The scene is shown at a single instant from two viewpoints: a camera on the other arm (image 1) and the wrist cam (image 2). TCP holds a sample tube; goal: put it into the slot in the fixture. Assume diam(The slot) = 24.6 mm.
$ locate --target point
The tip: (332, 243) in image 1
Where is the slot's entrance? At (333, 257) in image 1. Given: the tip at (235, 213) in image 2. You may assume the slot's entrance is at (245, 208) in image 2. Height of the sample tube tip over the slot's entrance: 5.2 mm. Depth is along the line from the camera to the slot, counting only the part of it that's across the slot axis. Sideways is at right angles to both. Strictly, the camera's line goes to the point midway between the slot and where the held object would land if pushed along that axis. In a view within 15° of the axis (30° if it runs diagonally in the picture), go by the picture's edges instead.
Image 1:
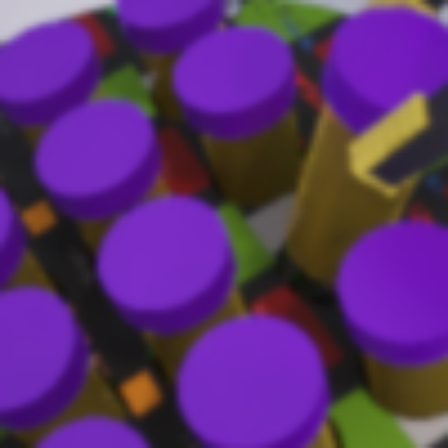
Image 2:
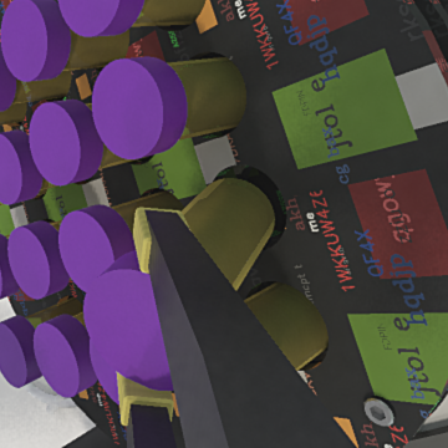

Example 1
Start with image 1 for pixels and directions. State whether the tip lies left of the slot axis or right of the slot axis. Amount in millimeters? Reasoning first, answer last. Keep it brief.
Tip at (332, 243), slot at (333, 257)
Gap along the axis ≈ 5.2 mm
Pushed straight in, it lands at (335, 257)
Its miss has a component of 2.5 px right
Scale that way ≈ 4.61 px/mm
Offset = 2.5 / 4.61 = 0.5 mm
Final answer: Right, 0.5 mm

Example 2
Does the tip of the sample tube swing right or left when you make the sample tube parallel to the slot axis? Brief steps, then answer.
Tip at (332, 243)
50 mm back along its center line: (392, 92)
If it were straight, that would be at (298, 83)
The difference has a component of 89.9 px right
At about 5.79 px/mm, that's 89.9 / 5.79 = 15.5 mm
Its rear end leans asin(15.5 / 50) = 18° that way, so its tip points left
Final answer: Right

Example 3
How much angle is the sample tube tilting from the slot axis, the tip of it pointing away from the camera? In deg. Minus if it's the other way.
5
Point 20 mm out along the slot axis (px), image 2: (199, 226)
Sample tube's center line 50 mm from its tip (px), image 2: (160, 306)
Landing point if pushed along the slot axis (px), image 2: (246, 208)
